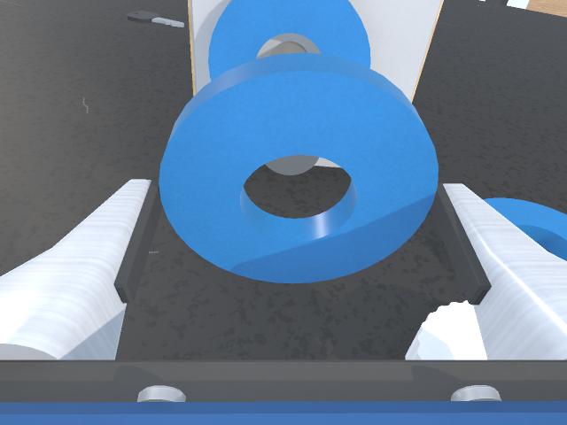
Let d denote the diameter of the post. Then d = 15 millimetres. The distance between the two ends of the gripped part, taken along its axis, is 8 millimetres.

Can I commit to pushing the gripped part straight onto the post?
Not yet. Tilt the gripped part's back end 5 degrees closer to the camera, pivoting on its leading end. Then guide it straight on.
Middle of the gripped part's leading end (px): (296, 179)
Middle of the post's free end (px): (290, 149)
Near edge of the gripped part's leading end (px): (295, 52)
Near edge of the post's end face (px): (289, 121)
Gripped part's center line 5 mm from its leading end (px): (297, 194)
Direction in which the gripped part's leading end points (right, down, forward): [-0.02, -0.69, 0.72]
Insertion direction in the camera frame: [0.01, -0.63, 0.77]
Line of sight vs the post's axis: 30 degrees
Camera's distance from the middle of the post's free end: 9.6 cm
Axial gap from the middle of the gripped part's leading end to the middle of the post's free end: 11.0 mm
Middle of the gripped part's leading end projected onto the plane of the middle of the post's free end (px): (296, 154)
